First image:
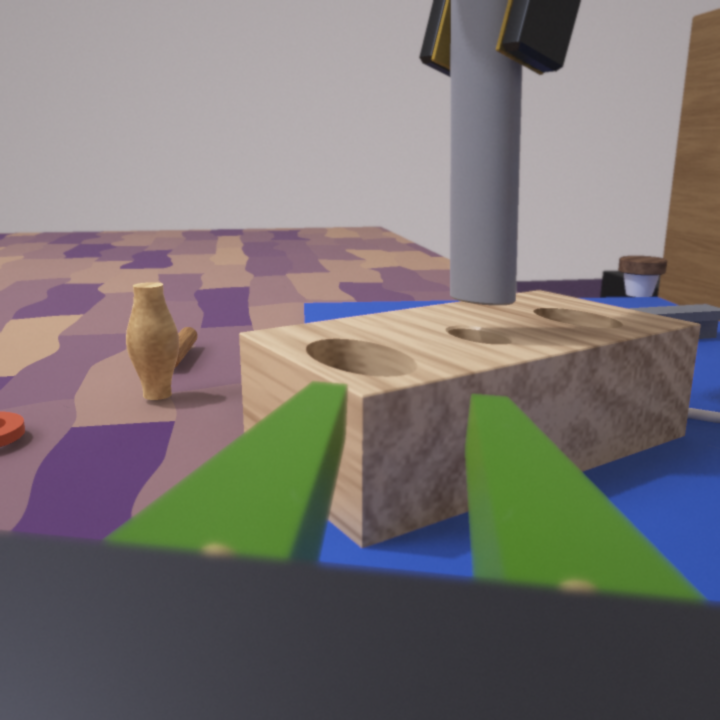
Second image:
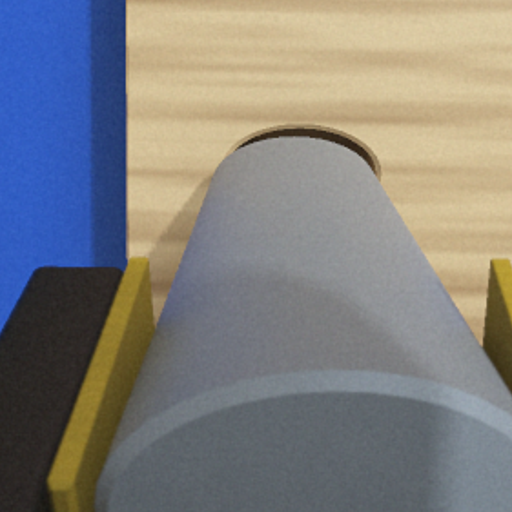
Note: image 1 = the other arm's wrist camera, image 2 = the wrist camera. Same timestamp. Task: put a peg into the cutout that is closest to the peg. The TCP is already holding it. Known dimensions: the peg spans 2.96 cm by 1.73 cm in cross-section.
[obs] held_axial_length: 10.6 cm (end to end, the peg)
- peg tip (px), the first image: (481, 300)
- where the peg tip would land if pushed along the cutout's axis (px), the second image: (294, 169)
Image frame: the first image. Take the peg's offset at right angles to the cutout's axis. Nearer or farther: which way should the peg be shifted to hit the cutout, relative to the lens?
Farther
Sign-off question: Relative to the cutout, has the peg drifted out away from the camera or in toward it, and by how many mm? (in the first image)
In toward the camera, 1 mm
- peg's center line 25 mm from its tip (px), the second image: (297, 214)
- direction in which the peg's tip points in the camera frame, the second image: [-0.05, -0.11, 0.99]
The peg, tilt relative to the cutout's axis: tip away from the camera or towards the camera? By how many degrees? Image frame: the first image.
1° towards
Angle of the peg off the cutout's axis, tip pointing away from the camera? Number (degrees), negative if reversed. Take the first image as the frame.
-1
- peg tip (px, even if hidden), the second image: (293, 182)
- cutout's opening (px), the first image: (479, 334)
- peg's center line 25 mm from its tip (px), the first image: (482, 230)
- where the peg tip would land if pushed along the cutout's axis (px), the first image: (480, 335)
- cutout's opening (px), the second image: (300, 172)
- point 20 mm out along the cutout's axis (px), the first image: (481, 281)
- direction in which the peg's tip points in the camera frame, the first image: [0.03, 0.97, 0.25]
